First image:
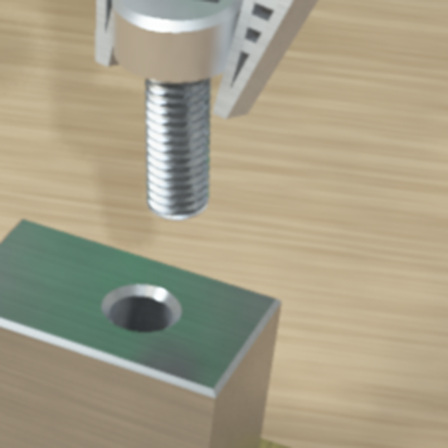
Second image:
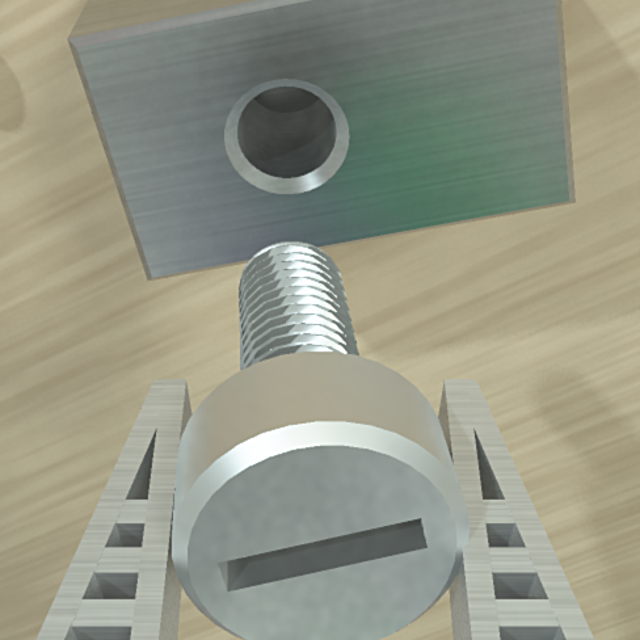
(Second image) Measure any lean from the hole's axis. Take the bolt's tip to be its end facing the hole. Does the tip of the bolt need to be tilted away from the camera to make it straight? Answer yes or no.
no
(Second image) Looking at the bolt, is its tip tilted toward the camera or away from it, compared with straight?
away
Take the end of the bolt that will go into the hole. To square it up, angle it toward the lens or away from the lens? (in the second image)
Toward the lens
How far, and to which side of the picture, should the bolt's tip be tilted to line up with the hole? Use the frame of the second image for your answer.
3° to the right
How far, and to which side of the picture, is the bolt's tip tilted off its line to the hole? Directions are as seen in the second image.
3° to the left
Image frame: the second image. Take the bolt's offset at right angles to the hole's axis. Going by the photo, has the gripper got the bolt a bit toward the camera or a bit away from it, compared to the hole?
A bit away from the camera, 12.9 mm.
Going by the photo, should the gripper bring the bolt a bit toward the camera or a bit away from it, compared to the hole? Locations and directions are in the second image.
A bit toward the camera, 12.9 mm.
